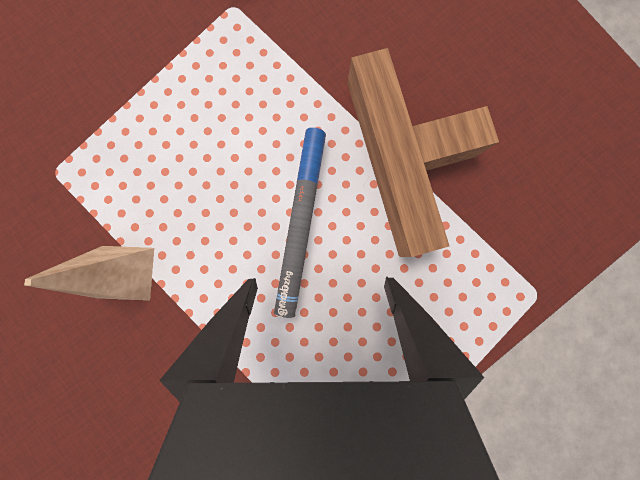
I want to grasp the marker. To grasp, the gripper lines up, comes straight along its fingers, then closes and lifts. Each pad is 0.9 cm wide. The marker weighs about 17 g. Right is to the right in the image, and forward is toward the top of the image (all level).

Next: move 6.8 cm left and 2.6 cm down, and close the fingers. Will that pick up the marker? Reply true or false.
false

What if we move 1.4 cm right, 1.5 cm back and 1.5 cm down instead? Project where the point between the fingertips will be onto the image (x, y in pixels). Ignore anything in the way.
(341, 302)

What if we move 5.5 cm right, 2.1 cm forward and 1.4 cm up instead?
(418, 247)
